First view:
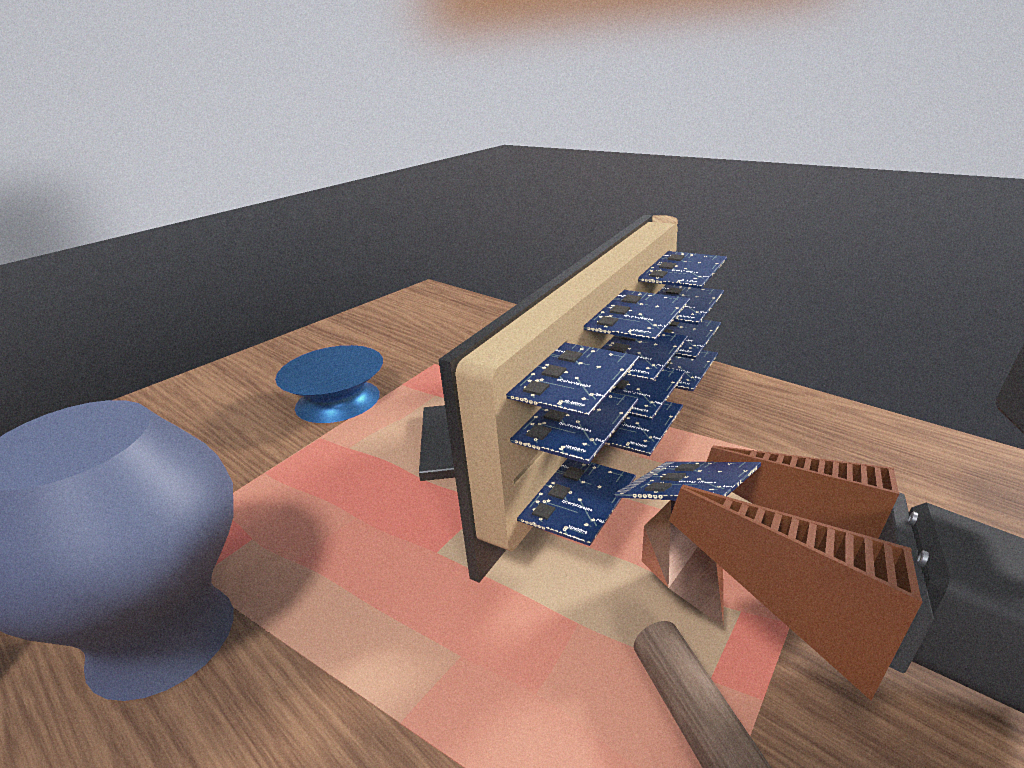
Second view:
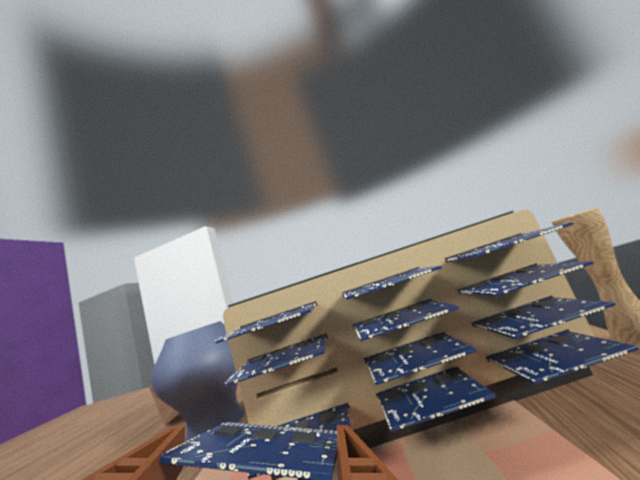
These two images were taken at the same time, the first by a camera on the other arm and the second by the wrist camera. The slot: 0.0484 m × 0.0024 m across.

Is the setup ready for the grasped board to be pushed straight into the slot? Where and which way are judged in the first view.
No. Swing the grasped board's tail end 13° toward the bottom of the picture and 11° away from the viewer, pivoting on its leading end. Twist it 18° anticlockwise, as seen from its tail end. Then slide it straight in.
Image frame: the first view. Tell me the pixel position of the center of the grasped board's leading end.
[642, 478]
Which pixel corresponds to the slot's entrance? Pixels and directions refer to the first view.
[543, 450]
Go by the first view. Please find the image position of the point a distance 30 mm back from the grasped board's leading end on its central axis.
[719, 480]
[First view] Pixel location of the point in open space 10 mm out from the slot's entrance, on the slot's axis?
[565, 456]
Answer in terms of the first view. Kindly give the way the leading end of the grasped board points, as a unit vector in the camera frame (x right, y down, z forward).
[-0.79, 0.07, 0.61]
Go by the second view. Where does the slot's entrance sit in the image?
[297, 383]
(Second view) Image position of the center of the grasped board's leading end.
[281, 428]
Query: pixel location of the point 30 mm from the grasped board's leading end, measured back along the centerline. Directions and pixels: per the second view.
[251, 456]
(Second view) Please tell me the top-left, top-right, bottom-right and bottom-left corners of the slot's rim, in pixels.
[256, 394], [336, 367], [337, 371], [257, 398]
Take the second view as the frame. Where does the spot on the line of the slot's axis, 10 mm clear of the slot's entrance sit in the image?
[294, 390]
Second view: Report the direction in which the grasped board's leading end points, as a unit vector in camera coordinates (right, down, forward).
[0.14, 0.42, 0.89]
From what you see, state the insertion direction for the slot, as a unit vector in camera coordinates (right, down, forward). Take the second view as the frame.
[0.05, 0.16, 0.99]
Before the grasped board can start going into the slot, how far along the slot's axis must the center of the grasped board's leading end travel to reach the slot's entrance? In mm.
43.5 mm
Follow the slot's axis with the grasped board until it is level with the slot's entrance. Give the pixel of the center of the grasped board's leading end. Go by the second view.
[297, 383]
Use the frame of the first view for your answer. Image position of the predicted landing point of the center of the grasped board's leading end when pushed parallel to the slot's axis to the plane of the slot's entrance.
[543, 450]
